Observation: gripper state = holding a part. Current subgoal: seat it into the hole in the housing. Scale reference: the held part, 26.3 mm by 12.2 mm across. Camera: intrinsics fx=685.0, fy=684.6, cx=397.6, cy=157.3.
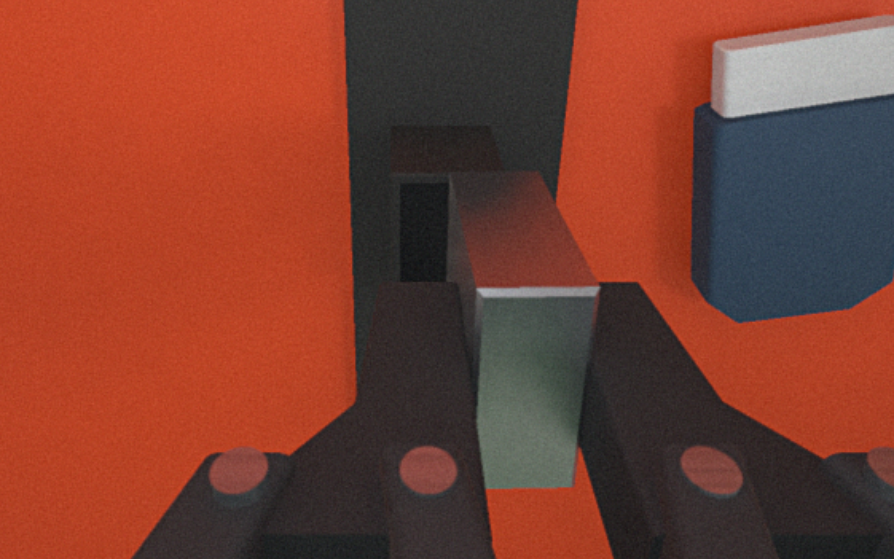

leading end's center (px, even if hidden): (488, 252)
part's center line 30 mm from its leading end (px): (529, 397)
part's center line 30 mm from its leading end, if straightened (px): (522, 408)
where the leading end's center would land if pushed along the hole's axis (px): (487, 246)
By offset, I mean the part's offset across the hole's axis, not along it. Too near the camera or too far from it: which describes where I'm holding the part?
Too near the camera.
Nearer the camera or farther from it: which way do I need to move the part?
Farther from it.
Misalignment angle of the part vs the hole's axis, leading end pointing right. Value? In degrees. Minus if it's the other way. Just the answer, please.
-2
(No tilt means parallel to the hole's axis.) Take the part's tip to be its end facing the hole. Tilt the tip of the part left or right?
Right
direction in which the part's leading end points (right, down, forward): [-0.02, -0.38, 0.93]
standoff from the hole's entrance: 1.8 mm
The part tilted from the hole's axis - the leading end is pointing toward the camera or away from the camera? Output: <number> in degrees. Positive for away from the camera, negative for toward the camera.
3
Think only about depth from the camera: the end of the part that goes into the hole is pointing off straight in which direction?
Away from the camera
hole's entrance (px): (444, 265)
